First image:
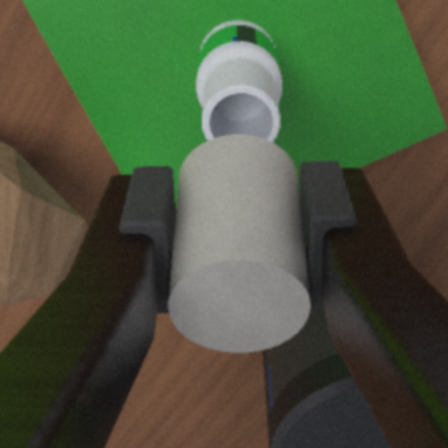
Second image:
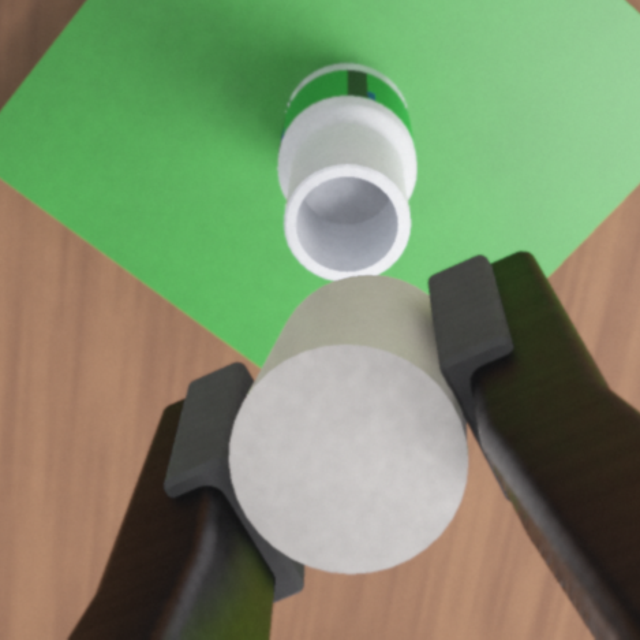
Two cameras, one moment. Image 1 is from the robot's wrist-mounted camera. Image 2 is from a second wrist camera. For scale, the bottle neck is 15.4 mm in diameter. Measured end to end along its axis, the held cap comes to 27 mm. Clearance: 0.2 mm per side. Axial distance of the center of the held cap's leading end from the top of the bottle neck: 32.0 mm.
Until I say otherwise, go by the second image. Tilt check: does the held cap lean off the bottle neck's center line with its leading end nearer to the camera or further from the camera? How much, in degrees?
Further, 12°

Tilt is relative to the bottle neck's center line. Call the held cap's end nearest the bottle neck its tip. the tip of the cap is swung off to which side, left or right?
right

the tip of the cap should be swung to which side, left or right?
left

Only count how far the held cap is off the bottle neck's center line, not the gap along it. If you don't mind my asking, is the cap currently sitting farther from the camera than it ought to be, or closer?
farther
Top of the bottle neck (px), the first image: (241, 122)
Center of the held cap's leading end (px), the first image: (238, 181)
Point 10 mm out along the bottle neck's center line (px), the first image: (242, 143)
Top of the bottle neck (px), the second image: (347, 225)
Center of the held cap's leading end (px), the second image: (370, 366)
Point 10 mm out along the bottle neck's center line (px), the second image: (347, 256)
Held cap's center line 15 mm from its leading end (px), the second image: (359, 413)
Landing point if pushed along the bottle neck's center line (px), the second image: (365, 243)
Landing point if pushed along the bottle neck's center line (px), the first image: (235, 107)

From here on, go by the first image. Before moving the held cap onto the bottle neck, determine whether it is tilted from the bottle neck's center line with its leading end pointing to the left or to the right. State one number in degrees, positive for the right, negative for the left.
+1

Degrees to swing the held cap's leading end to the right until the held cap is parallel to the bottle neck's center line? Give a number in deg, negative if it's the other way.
-1
